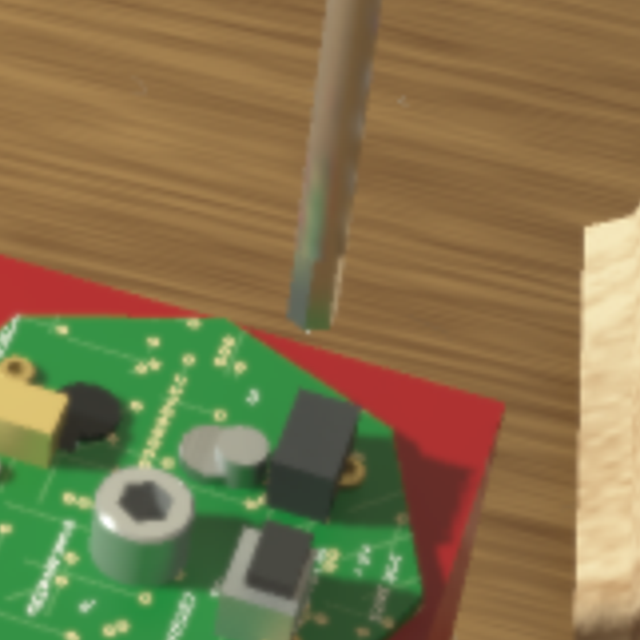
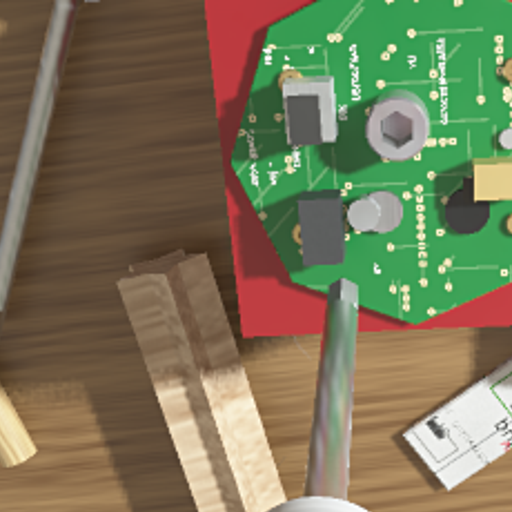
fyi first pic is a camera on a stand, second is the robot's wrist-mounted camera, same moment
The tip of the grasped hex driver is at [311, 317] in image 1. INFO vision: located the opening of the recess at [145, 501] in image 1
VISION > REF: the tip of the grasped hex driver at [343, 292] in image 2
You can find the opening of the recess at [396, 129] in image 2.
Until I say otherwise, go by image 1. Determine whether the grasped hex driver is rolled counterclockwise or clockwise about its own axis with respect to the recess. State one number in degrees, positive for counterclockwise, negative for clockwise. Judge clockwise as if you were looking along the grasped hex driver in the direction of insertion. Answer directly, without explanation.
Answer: -2
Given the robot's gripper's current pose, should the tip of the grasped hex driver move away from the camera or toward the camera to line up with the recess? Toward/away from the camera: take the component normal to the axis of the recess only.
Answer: Toward
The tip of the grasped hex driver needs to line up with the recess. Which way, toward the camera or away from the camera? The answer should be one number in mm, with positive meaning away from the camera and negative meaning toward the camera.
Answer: -22
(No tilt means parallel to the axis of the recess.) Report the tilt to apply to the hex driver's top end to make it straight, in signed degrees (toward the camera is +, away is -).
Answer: +4°
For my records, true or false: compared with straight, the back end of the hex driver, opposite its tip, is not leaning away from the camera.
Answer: False
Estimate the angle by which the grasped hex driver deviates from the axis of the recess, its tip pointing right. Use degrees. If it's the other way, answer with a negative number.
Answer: +1
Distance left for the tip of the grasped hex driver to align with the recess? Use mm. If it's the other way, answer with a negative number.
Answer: +14
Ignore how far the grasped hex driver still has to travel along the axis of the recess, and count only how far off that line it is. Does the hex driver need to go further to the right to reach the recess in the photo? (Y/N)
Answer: N
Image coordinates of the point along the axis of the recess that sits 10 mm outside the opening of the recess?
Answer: [154, 434]
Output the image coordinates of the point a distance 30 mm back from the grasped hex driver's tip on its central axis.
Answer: [342, 90]
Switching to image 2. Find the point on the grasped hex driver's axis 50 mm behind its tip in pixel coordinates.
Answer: [331, 429]
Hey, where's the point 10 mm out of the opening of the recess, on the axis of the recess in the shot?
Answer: [394, 142]
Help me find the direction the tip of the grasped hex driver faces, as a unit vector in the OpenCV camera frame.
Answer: [0.00, -0.51, 0.86]
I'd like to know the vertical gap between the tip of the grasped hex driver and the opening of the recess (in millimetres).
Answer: 8 mm
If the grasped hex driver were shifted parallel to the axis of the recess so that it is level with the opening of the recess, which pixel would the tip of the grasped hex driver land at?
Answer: [346, 278]
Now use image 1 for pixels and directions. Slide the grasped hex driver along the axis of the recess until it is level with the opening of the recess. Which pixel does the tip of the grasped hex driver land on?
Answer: [302, 369]
